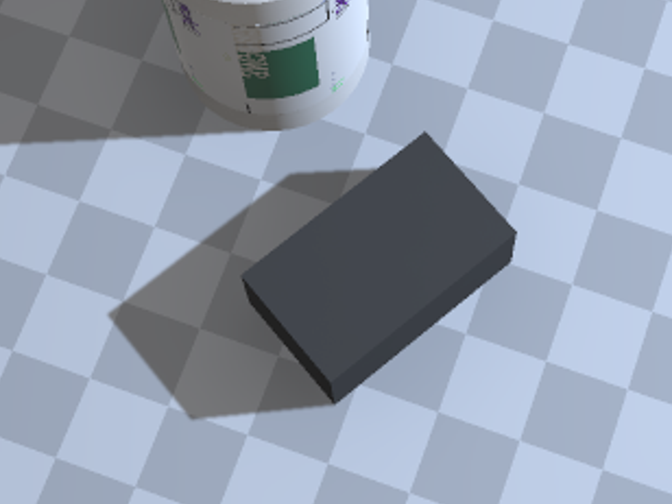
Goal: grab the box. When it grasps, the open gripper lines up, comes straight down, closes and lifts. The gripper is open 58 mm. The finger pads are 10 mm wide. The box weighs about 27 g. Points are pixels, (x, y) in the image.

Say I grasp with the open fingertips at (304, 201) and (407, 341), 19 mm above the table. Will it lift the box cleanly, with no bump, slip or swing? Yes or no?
Yes
